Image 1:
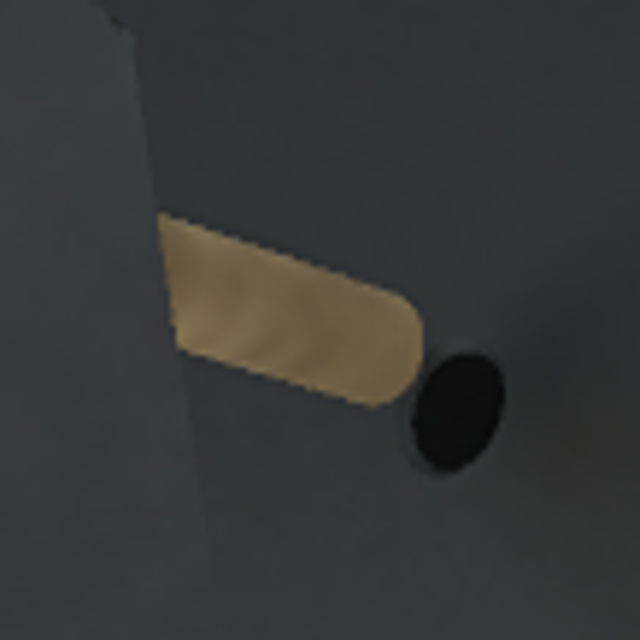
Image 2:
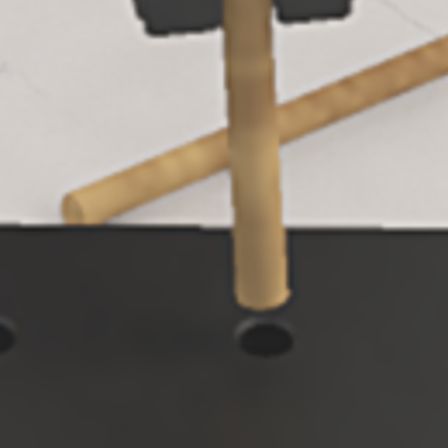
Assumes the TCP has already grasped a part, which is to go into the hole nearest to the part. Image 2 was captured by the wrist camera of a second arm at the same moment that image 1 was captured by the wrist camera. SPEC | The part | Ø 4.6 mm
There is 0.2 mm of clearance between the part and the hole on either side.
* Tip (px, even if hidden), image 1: (385, 350)
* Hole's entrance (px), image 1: (450, 406)
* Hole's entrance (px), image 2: (265, 336)
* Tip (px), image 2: (262, 302)
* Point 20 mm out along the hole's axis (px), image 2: (273, 163)
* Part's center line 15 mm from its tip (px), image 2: (254, 154)
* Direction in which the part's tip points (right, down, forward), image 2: [0.01, 0.94, 0.34]
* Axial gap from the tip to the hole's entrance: 4.6 mm
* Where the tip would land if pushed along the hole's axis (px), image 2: (260, 341)
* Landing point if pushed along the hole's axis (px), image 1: (456, 386)
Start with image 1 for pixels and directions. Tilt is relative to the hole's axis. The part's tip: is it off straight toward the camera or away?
Away, by 11°.
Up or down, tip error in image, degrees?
Up 5°
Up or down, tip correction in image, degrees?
Down 5°
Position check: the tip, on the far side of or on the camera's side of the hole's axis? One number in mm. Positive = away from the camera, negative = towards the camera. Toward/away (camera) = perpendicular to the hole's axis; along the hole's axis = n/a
0.1
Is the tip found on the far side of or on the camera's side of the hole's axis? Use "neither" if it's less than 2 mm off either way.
neither
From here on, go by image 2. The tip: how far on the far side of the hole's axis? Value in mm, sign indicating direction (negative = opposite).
-0.7
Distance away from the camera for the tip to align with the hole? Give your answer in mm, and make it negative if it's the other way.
0.7
